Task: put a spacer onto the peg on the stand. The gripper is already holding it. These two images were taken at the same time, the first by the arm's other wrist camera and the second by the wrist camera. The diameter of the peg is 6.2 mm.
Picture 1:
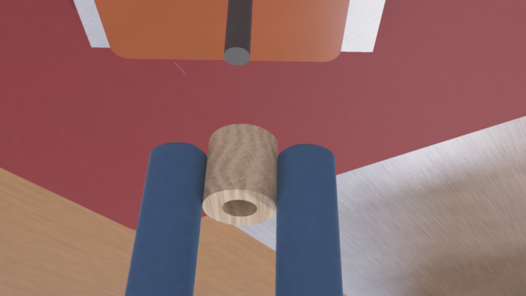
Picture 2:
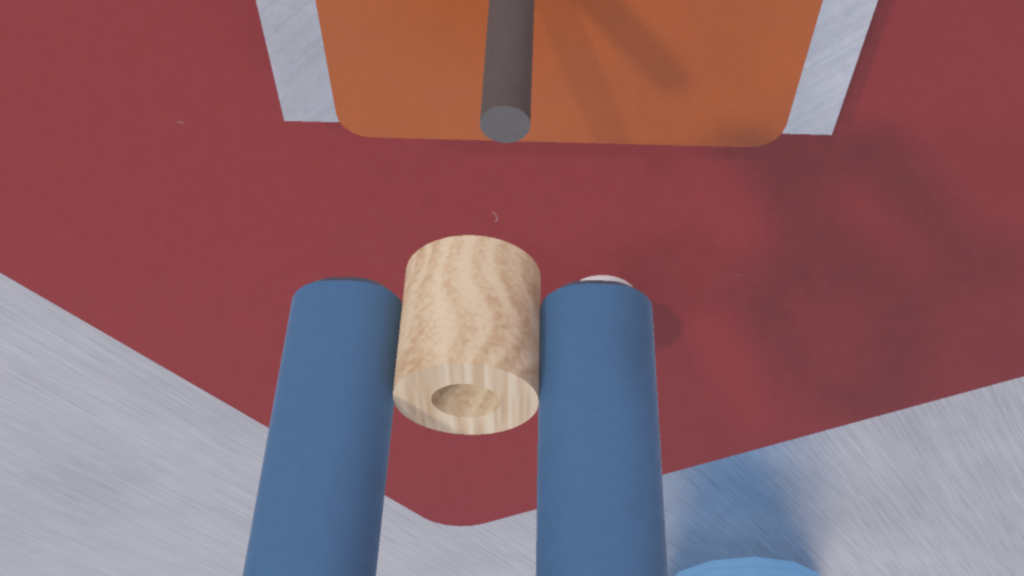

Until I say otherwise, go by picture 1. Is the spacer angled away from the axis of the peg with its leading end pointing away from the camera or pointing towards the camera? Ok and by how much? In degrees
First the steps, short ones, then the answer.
If it were straight, the spacer would be seen about 57° from end-on
It's seen about 55° from end-on
Its tail end leans 57 - 55 = 2° towards the camera, so its leading end points away from the camera
So: Away, 2°

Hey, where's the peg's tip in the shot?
(236, 56)

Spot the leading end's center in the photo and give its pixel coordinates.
(243, 143)

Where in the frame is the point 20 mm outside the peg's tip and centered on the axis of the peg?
(232, 126)

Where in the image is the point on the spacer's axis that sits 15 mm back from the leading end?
(239, 206)

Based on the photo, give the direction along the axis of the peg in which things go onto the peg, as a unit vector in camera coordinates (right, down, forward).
[0.02, -0.84, 0.54]

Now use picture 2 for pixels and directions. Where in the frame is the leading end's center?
(473, 274)

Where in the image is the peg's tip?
(505, 124)

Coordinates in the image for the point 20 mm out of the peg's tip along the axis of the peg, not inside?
(498, 251)

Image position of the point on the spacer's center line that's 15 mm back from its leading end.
(466, 396)

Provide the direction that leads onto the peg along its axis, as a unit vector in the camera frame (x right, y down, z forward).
[0.03, -0.80, 0.60]

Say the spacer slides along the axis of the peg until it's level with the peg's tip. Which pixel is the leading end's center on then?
(484, 119)

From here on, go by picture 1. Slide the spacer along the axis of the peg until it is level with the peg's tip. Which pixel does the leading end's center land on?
(247, 59)
